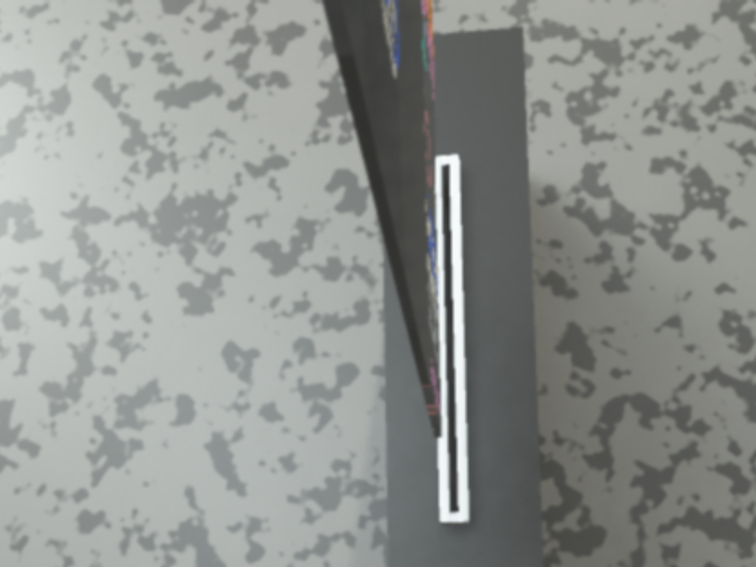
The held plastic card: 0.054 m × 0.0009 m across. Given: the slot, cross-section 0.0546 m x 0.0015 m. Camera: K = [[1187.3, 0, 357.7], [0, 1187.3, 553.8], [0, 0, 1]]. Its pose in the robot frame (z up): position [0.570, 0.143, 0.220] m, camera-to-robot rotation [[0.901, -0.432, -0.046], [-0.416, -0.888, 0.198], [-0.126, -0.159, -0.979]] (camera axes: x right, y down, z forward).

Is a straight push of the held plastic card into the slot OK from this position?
Yes. It's lined up and straight, so slide it straight in.
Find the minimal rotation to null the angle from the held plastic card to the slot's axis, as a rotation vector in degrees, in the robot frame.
[0, 0, 0]
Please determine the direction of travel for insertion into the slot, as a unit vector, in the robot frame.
[0.00, 0.00, -1.00]
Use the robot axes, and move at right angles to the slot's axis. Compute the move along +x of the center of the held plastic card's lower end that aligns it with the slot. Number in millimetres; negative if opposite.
0
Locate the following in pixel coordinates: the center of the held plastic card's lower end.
(433, 210)
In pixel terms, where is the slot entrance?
(449, 334)
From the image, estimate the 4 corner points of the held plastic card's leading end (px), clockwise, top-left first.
(424, 7), (432, 7), (442, 426), (434, 426)
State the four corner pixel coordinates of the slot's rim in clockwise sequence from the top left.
(440, 169), (450, 168), (459, 507), (448, 507)
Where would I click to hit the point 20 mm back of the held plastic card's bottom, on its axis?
(419, 121)
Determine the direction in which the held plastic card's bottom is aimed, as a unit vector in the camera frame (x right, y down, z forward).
[0.13, 0.16, 0.98]
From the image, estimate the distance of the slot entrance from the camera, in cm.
18.1 cm
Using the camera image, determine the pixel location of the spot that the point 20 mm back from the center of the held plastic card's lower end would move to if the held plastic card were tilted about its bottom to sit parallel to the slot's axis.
(420, 121)
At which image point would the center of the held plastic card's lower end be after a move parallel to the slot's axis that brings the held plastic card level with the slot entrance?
(451, 334)
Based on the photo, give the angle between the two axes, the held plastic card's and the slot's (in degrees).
0 deg
